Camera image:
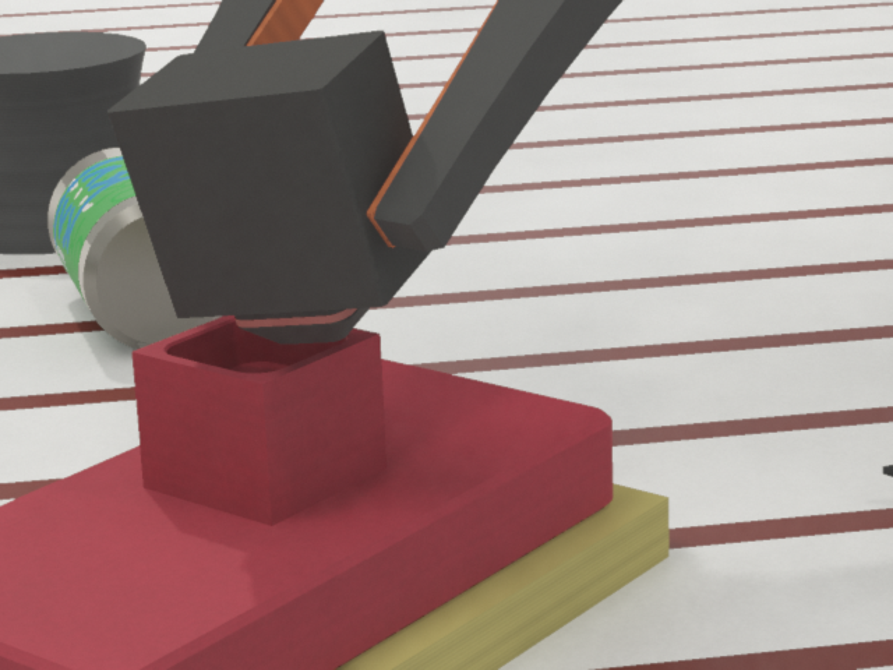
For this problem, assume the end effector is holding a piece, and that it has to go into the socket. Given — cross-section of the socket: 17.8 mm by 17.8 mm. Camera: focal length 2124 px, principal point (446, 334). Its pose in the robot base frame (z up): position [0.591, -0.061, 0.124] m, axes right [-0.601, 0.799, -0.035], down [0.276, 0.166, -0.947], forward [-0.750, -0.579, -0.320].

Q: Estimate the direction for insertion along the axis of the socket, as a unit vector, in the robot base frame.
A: [0.00, 0.00, -1.00]

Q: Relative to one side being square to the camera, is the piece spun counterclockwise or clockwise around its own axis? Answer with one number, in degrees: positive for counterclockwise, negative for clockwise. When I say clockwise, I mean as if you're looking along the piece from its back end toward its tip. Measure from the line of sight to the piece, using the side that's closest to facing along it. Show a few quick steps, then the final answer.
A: Across its tip, its midline runs from (290, 326) to (357, 322)
Square to the camera, that would run from (287, 336) to (361, 313)
So it's rolled about 33° clockwise
Answer: -33

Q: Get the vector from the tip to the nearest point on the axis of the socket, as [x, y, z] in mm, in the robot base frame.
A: [0.9, -10.4, 0.0]

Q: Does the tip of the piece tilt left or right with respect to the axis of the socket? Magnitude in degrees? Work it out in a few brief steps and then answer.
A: Tip at (324, 324)
30 mm back along its center line: (253, 94)
If it were straight, that would be at (310, 79)
The difference has a component of 57.8 px left
At about 8.69 px/mm, that's 57.8 / 8.69 = 6.7 mm
Its back end leans asin(6.7 / 30) = 13° that way, so its tip points right
Answer: right, 13 degrees

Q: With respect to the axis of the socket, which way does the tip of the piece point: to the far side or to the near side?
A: far side

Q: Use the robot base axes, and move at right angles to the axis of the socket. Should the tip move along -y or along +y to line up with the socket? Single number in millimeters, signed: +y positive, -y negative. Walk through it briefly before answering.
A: Move right ≈ -8.3 mm, along [-0.67, 0.74, 0.00]
Move to the far side ≈ 6.3 mm, along [-0.74, -0.67, 0.00]
y: -8.3 × 0.74 + 6.3 × -0.67 = -10.4 mm
Answer: -10.4

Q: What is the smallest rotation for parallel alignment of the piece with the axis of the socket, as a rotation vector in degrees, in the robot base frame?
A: [-6, -12, 0]

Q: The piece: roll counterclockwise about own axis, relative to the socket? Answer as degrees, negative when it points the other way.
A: 14

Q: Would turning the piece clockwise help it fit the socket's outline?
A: Yes.

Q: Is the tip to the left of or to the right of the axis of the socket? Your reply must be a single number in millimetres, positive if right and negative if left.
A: 8.3

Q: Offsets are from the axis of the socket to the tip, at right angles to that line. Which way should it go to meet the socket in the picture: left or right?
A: Left

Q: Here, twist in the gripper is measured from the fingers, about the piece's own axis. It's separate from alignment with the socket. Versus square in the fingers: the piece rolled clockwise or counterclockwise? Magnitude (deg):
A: counterclockwise, 15 degrees

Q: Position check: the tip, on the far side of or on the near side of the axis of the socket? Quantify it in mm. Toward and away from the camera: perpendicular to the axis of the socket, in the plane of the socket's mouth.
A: near side, 6.3 mm

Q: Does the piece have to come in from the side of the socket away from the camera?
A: No

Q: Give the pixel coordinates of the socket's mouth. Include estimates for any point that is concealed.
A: (256, 342)

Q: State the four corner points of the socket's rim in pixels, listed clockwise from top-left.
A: (154, 350), (252, 311), (358, 335), (261, 376)

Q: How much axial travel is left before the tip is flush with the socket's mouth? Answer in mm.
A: 3.9 mm

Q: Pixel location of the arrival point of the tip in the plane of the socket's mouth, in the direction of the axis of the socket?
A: (325, 355)
